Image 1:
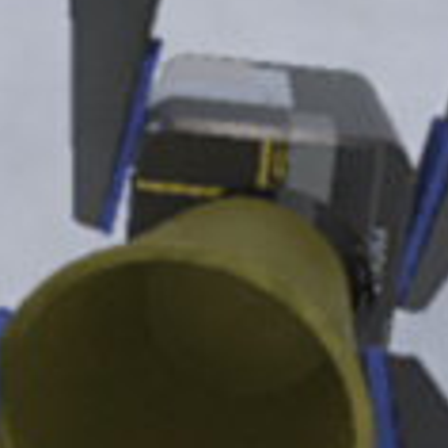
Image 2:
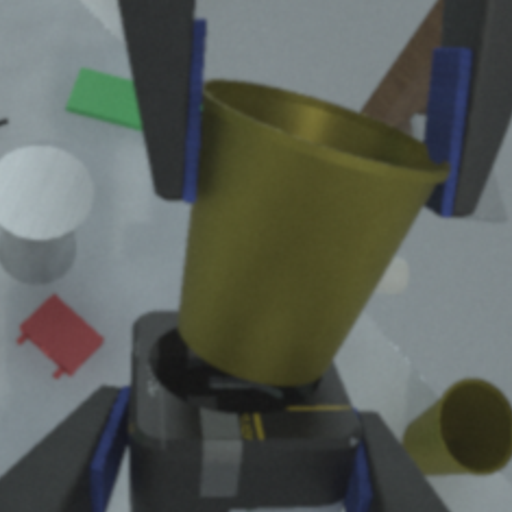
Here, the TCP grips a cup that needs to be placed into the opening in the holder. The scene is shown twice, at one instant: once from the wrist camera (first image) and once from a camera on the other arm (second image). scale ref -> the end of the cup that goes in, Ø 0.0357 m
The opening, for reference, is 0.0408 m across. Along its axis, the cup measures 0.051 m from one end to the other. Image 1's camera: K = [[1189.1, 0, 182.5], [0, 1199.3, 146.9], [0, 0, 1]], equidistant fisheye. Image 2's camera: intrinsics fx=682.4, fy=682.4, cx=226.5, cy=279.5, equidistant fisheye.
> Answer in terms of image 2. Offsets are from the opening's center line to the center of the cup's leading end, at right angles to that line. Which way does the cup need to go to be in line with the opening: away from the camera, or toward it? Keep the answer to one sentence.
It needs to go away from the camera.

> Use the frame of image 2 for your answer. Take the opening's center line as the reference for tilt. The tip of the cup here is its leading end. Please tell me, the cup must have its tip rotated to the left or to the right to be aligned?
To the right.

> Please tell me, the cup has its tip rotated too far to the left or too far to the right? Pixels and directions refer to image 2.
Too far to the left.

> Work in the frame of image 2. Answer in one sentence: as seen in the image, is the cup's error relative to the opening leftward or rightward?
Its error is rightward.

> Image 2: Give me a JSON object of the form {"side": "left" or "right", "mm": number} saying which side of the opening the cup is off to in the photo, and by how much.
{"side": "right", "mm": 4}
